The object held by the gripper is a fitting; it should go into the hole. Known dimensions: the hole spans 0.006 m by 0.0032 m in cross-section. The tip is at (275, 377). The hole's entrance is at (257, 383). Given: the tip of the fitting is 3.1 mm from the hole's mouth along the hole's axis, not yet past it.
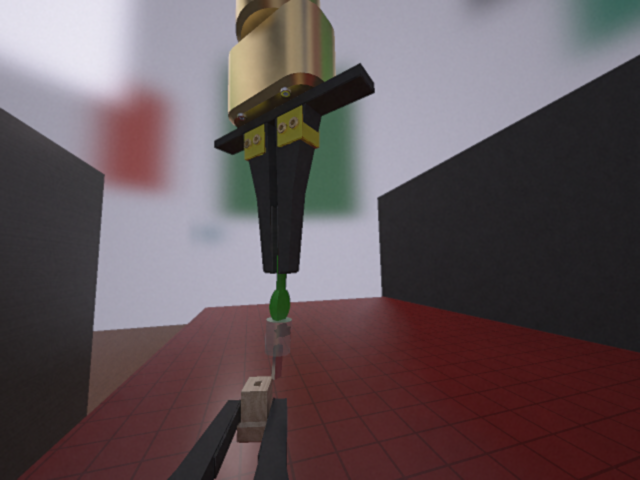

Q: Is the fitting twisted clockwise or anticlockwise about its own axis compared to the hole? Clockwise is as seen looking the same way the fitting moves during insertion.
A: Clockwise
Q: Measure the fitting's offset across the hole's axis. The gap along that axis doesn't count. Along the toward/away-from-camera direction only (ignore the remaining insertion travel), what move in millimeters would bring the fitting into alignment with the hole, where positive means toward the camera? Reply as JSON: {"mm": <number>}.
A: {"mm": -2.7}
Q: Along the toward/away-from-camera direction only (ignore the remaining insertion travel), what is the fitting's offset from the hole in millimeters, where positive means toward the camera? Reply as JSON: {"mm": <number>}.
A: {"mm": 2.7}
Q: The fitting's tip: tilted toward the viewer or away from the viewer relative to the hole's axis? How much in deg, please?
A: Away, 2°
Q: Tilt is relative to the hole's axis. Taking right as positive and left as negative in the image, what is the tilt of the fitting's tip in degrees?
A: -3°
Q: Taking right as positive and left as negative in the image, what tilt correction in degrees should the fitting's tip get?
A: 3°
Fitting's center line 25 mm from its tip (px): (278, 329)
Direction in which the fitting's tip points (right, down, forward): [-0.05, 1.00, -0.08]
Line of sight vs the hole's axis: 66°
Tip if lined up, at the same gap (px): (257, 377)
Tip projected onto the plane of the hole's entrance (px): (275, 383)
